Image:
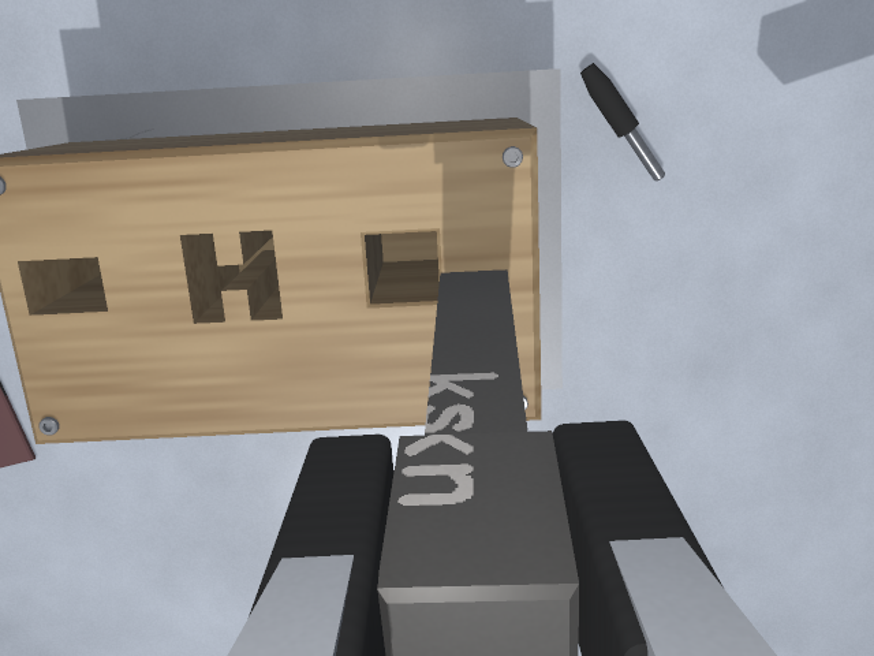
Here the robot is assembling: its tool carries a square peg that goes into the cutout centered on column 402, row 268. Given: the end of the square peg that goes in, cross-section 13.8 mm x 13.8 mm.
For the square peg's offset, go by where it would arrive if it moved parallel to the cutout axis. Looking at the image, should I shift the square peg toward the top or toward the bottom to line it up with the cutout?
Shift it toward the top of the image.
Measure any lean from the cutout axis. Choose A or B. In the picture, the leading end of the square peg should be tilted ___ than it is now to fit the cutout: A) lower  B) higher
A
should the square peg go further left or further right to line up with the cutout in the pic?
further left
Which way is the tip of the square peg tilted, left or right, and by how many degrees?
Right, 1.9 degrees
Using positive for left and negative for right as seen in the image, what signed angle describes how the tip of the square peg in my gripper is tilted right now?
-1.9°
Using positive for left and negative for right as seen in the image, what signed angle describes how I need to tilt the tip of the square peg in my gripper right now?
1.9°
